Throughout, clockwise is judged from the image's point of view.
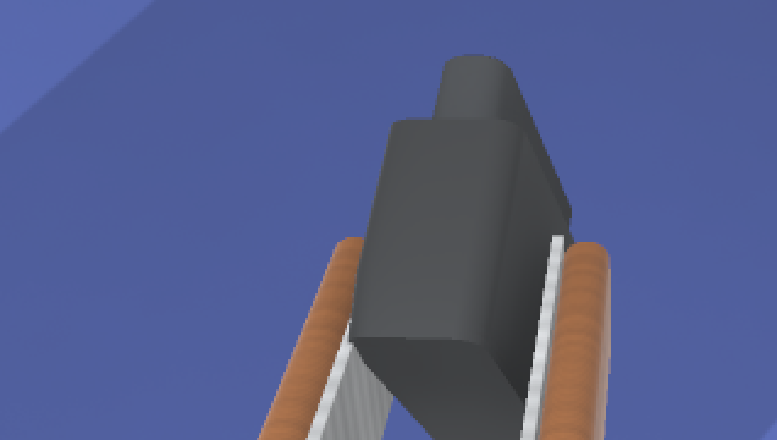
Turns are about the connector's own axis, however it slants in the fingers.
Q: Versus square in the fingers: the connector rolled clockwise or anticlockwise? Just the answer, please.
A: Anticlockwise
